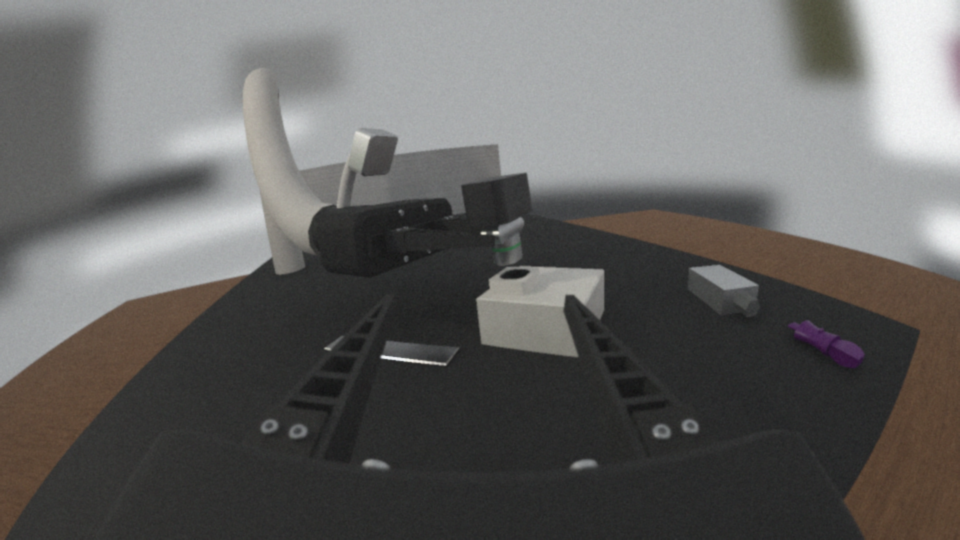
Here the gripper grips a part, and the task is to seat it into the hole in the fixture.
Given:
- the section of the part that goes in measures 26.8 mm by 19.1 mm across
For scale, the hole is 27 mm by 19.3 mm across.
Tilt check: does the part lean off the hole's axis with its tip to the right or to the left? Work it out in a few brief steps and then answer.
Tip at (508, 260)
50 mm back along its center line: (498, 197)
If it were straight, that would be at (502, 196)
The difference has a component of 4.4 px to the left
At about 1.33 px/mm, that's 4.4 / 1.33 = 3.3 mm
Its top leans asin(3.3 / 50) = 4° that way, so its tip points to the right
=> right
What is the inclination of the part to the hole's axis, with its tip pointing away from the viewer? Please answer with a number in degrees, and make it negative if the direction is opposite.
+1
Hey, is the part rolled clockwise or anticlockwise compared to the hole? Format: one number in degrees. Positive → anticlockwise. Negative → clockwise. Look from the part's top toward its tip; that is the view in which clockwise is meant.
-3
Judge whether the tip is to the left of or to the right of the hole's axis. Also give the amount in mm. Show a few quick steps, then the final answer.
Tip at (508, 260), hole at (515, 273)
Gap along the axis ≈ 11.1 mm
Pushed straight in, it lands at (509, 273)
Its miss has a component of 5.2 px to the left
Scale that way ≈ 1.27 px/mm
Offset = 5.2 / 1.27 = 4.1 mm
=> left, 4.1 mm
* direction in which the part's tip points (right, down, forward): [0.17, 0.94, 0.29]
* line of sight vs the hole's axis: 73 degrees
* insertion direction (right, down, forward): [0.10, 0.96, 0.27]
